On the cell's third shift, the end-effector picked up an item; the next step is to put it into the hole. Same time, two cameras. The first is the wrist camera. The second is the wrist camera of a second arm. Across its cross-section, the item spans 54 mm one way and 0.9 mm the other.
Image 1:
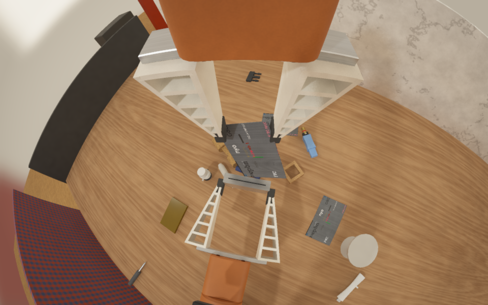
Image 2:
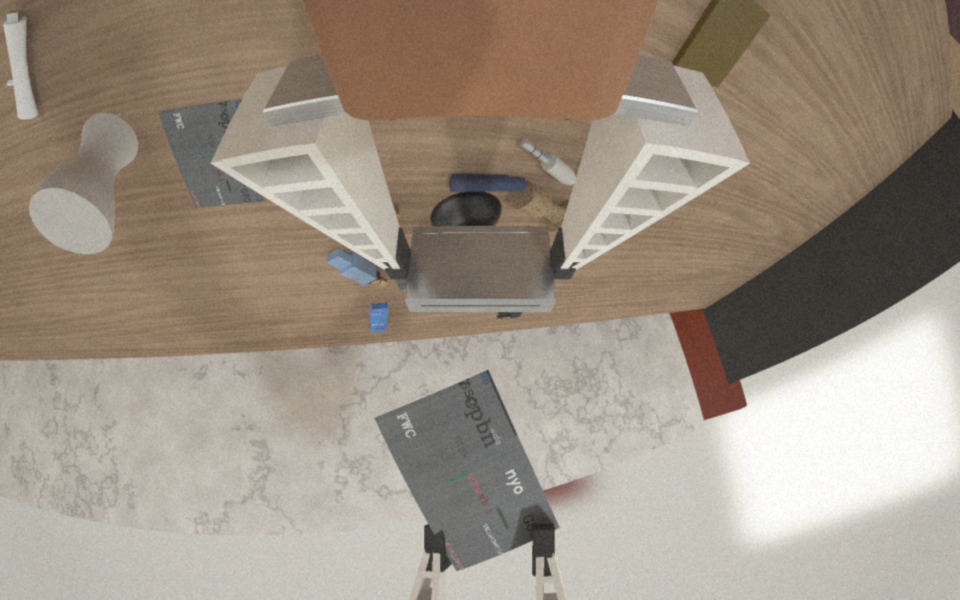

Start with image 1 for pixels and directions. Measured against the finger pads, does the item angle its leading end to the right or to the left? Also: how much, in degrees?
Right, 20°
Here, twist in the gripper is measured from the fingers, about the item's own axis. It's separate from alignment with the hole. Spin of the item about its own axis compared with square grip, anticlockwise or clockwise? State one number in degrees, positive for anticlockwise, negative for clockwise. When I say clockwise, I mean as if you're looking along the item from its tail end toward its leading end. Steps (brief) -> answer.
Across its leading end, its midline runs from (245, 176) to (285, 178)
Square in the fingers, that would run from (244, 181) to (285, 173)
So it's rolled about 16° clockwise
Answer: -16
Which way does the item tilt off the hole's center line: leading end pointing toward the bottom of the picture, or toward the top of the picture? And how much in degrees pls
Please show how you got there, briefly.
Leading end at (264, 177)
50 mm back along its center line: (251, 150)
If it were straight, that would be at (269, 166)
The difference has a component of 19.0 px toward the top of the picture
At about 0.98 px/mm, that's 19.0 / 0.98 = 19.4 mm
Its tail end leans asin(19.4 / 50) = 23° that way, so its leading end points toward the bottom of the picture
Answer: Down, 23°
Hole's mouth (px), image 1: (246, 181)
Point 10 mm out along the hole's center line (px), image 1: (246, 180)
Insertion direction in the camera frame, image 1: [0.01, 0.32, 0.95]
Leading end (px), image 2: (430, 394)
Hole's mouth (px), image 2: (480, 305)
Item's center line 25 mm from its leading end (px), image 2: (454, 445)
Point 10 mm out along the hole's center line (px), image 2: (480, 326)
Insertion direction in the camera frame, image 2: [0.00, -0.91, 0.42]
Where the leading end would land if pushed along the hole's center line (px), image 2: (434, 308)
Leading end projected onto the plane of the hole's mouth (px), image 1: (261, 182)
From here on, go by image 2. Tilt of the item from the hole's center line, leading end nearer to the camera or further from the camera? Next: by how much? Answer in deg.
Nearer, 18°
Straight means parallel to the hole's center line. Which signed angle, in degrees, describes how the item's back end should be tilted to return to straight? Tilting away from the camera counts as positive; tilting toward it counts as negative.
-18°
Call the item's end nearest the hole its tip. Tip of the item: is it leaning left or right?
Left.
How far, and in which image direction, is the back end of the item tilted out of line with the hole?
25° to the right
